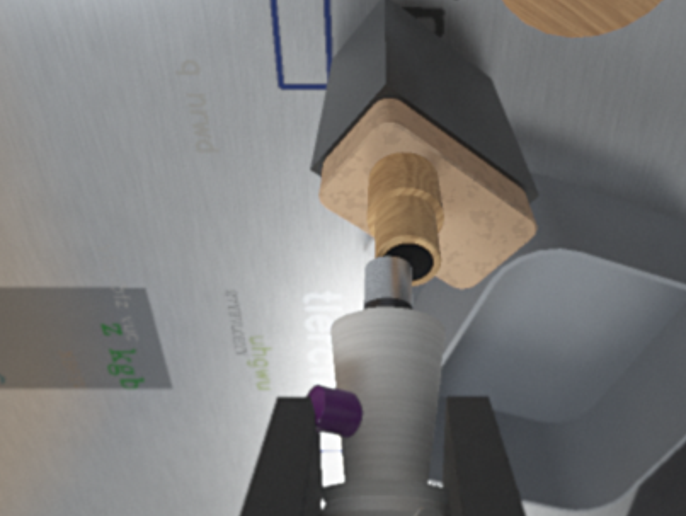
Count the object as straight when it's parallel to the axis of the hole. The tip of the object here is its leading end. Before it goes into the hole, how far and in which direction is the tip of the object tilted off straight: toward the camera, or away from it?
19.4° toward the camera
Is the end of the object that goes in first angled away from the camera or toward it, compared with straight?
toward
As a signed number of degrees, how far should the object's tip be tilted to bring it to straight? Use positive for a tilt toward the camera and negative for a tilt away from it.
-19.4°
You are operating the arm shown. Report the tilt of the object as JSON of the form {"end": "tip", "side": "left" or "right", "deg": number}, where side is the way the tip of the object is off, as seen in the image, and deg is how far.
{"end": "tip", "side": "right", "deg": 1.7}
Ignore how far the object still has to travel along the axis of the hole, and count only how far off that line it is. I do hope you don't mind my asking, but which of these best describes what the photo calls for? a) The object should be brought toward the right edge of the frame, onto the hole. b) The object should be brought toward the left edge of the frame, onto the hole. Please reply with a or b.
a
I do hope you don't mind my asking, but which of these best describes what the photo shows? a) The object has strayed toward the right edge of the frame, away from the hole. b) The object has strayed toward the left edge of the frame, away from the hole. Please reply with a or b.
b
